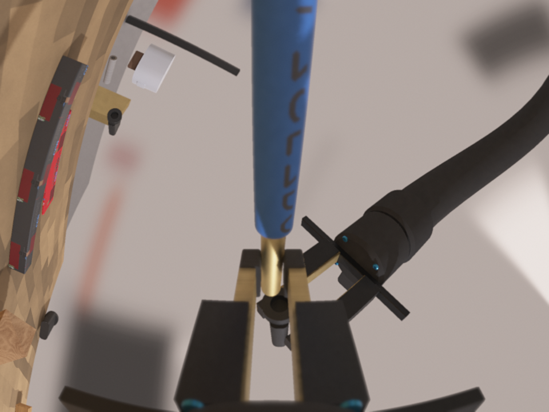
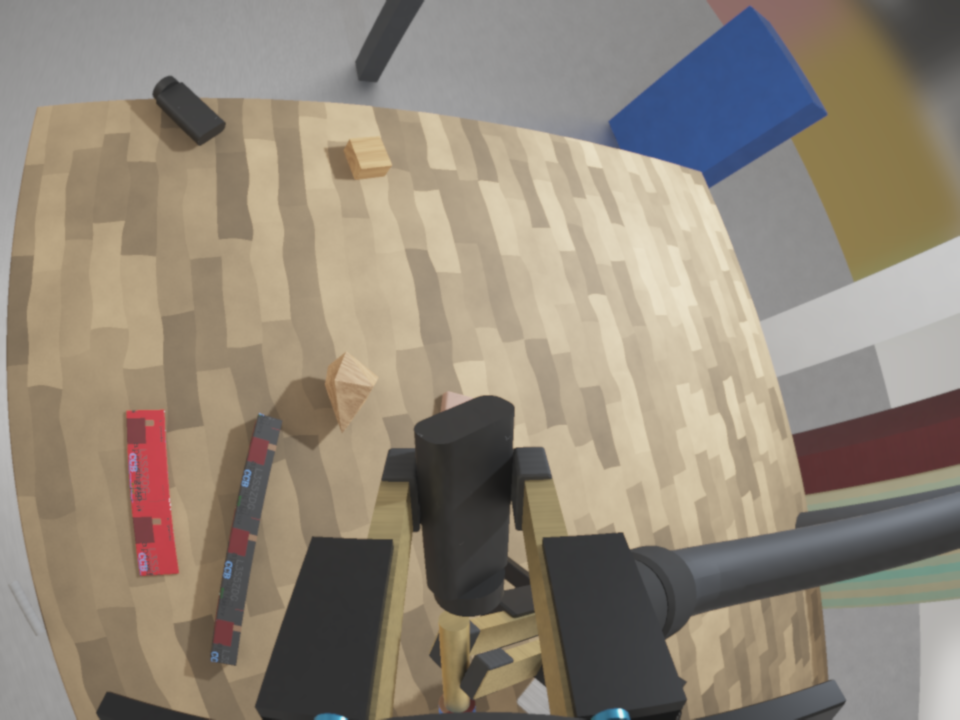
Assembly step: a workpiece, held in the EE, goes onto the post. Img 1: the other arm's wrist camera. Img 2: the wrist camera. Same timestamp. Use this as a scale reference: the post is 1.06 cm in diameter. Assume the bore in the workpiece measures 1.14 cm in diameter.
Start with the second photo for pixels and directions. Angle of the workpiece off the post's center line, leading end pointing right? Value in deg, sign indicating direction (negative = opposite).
1
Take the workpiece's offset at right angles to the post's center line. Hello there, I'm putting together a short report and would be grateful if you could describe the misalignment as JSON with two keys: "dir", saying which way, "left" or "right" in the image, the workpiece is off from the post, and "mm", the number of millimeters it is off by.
{"dir": "right", "mm": 4.9}
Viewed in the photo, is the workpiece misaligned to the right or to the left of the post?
Right
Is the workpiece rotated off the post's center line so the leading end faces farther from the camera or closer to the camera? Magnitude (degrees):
farther, 4°
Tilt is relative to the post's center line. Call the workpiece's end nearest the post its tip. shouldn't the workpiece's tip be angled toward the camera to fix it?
yes
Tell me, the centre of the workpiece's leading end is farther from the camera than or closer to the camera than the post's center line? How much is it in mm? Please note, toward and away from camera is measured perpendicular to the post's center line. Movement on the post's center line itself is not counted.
closer, 3.5 mm
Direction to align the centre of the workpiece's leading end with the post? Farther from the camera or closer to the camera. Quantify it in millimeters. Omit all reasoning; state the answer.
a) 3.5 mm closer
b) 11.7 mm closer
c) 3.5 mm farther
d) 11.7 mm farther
c
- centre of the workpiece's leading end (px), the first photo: (279, 303)
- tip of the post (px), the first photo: (270, 287)
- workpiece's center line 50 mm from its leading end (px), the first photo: (279, 326)
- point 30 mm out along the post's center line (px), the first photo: (269, 308)
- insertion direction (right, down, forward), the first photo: [0.03, -0.68, -0.73]
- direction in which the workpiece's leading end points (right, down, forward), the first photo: [-0.03, -0.64, -0.77]
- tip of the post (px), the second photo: (454, 619)
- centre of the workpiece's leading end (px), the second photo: (468, 590)
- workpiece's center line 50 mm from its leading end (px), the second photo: (466, 464)
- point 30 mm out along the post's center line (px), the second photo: (452, 557)
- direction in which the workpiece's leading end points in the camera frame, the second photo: [0.00, 0.91, 0.41]
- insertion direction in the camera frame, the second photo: [-0.01, 0.94, 0.34]
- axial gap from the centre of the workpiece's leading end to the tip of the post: 18.5 mm
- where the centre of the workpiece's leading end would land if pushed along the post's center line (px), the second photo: (468, 627)
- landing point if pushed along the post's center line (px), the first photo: (281, 290)
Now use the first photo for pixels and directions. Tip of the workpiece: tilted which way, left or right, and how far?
3° to the left
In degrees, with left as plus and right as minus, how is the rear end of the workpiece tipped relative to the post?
-3°
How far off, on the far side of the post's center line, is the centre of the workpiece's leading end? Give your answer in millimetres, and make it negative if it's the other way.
-1.3
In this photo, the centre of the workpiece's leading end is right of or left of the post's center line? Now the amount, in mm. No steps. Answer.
right, 5.8 mm
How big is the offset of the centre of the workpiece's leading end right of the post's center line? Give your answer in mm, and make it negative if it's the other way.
5.8
